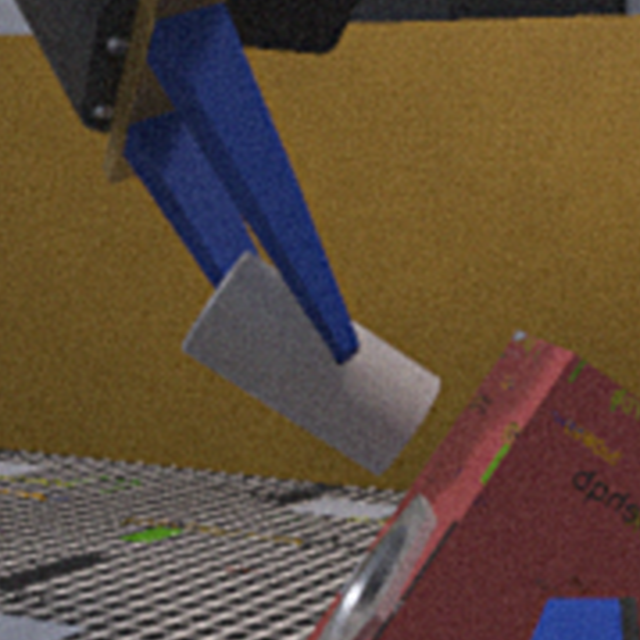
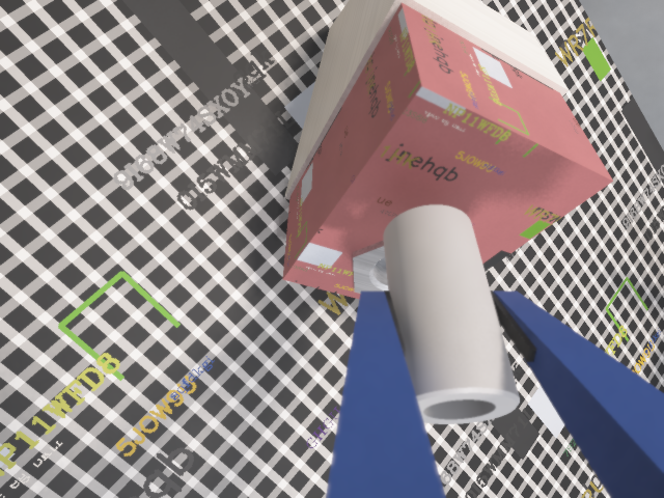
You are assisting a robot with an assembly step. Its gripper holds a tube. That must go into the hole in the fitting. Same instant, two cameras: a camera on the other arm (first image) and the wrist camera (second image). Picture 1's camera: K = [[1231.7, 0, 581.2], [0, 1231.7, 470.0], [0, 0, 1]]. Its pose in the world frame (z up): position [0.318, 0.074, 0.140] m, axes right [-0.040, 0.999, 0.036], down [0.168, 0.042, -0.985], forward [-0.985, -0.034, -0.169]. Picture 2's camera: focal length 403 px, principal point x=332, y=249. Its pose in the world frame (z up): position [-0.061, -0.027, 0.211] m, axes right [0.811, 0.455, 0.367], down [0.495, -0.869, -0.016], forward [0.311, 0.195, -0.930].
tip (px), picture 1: x=407, y=427
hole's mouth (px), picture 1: x=368, y=583
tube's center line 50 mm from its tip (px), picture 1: x=238, y=316
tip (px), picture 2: x=426, y=234
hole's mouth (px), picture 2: x=408, y=273
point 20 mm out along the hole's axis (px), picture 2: x=413, y=315
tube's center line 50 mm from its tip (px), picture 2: x=453, y=382
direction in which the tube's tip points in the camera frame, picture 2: [0.00, -0.80, 0.60]
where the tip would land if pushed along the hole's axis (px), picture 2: x=422, y=210
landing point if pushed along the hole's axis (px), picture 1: x=443, y=450

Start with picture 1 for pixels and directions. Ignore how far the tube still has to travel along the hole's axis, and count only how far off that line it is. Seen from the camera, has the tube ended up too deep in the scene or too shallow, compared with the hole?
Too deep

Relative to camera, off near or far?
Far

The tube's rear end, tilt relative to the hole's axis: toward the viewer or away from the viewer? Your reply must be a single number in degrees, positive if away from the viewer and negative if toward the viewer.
0

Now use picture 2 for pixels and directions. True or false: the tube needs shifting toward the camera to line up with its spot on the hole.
False

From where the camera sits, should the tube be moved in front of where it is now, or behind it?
behind

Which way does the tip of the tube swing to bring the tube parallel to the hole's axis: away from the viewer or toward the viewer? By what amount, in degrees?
0°
